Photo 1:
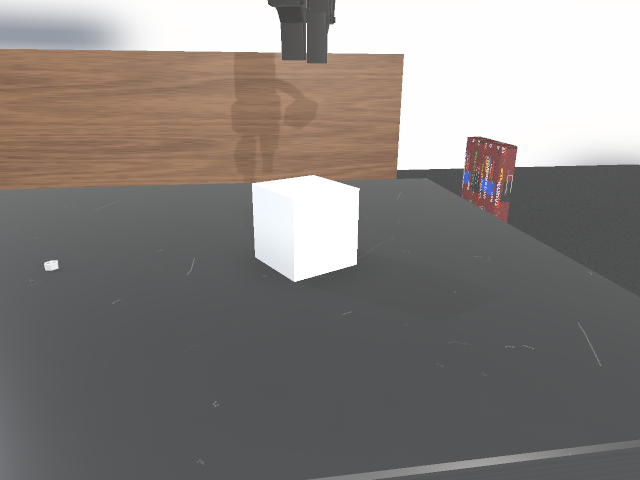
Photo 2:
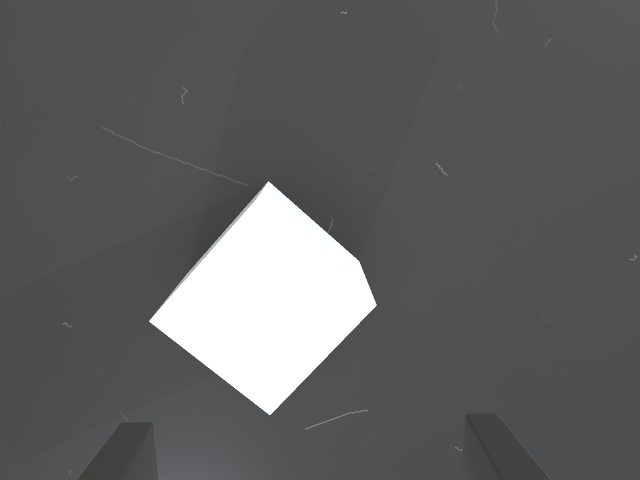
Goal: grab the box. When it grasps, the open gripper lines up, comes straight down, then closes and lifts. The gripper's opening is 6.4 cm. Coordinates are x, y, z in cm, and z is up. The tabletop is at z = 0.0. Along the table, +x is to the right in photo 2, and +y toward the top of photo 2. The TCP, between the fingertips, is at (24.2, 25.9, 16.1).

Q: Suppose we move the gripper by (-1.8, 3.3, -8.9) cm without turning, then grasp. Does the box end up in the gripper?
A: No.

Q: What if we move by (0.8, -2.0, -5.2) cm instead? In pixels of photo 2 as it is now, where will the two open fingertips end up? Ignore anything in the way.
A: (233, 402) and (433, 397)

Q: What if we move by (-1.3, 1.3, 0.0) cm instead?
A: (87, 399) and (405, 392)
